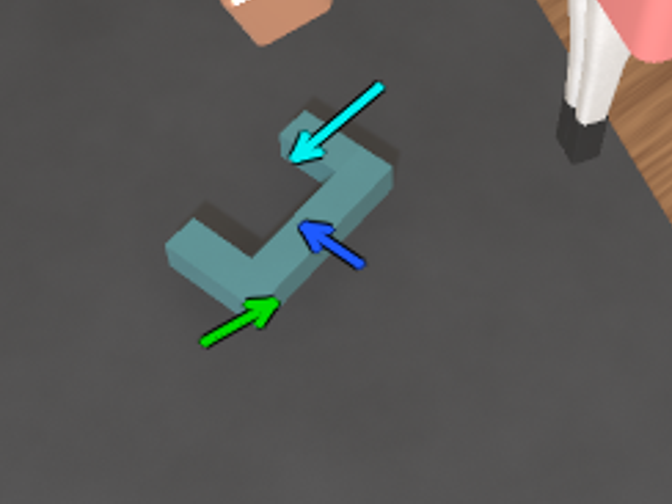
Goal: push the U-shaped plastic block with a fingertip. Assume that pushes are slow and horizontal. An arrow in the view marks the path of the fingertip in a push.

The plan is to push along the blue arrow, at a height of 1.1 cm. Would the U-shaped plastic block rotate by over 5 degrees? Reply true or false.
false
